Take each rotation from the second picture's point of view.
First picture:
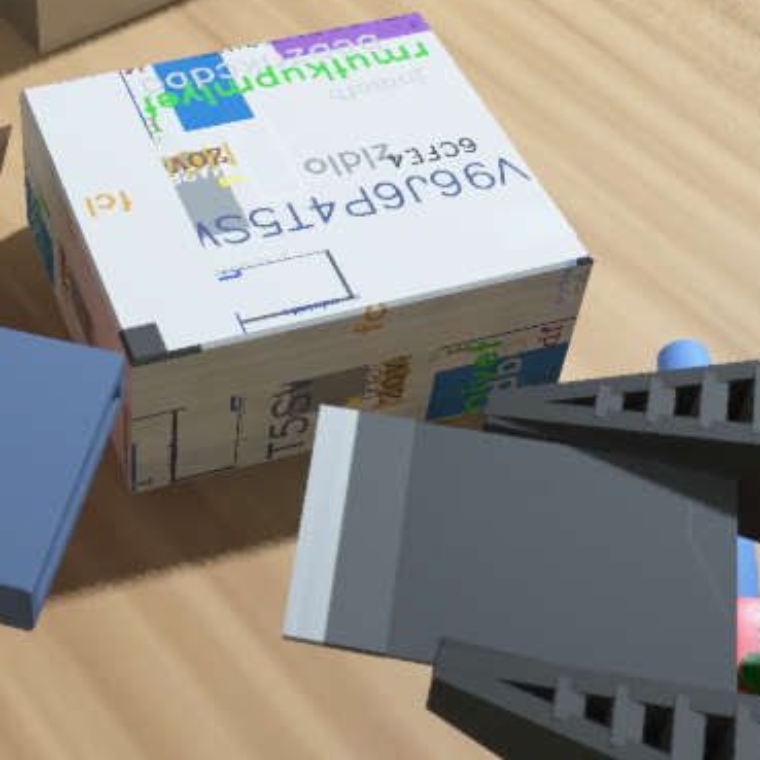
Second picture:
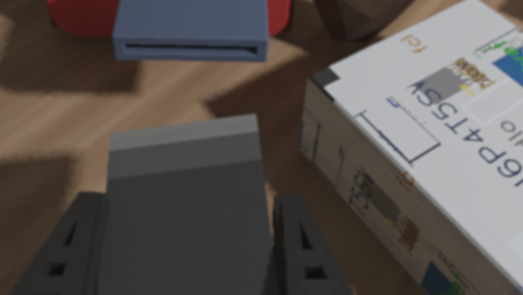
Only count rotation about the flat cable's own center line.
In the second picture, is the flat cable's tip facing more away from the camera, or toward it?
away
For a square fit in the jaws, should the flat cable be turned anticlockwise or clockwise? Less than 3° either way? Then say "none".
clockwise
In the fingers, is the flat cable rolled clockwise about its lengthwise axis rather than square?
no
